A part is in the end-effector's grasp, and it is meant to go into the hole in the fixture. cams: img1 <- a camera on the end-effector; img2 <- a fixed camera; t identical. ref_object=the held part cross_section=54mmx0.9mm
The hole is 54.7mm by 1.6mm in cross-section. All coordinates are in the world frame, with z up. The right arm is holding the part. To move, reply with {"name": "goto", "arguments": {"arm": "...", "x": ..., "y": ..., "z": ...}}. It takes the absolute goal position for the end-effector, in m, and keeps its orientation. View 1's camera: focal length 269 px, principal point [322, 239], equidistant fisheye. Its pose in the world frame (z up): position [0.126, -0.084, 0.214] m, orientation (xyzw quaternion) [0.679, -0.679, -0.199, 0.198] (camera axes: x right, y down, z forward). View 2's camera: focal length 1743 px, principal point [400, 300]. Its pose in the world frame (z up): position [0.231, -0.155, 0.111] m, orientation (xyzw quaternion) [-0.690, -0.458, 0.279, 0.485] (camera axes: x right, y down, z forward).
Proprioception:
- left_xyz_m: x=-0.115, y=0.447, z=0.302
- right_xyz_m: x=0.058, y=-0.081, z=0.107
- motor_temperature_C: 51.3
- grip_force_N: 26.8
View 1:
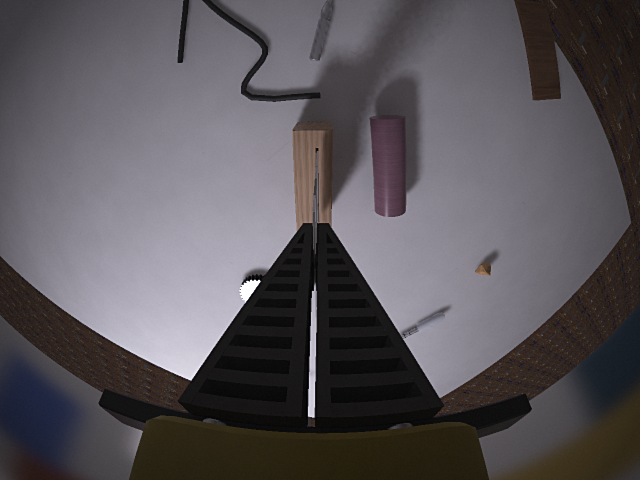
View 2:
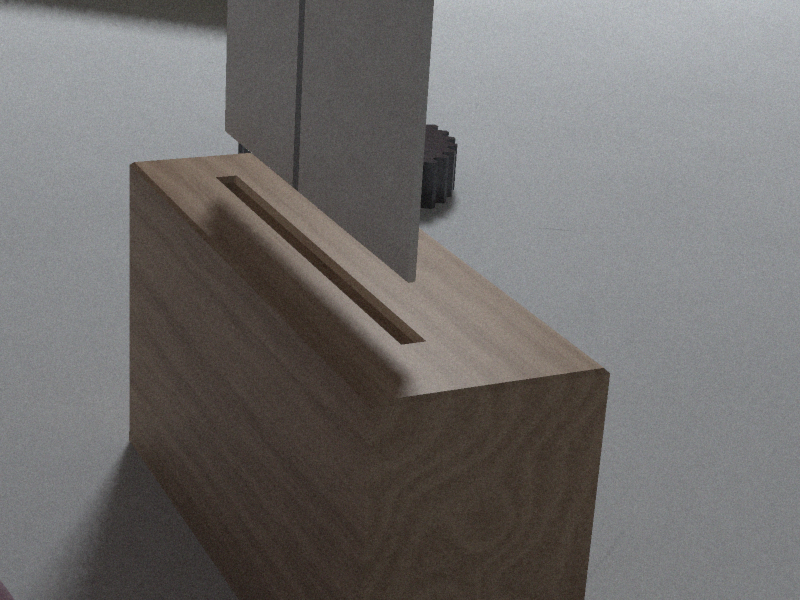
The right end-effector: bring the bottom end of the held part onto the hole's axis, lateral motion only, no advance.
{"name": "goto", "arguments": {"arm": "right", "x": 0.058, "y": -0.081, "z": 0.107}}
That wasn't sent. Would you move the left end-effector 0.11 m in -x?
{"name": "goto", "arguments": {"arm": "left", "x": -0.225, "y": 0.447, "z": 0.302}}
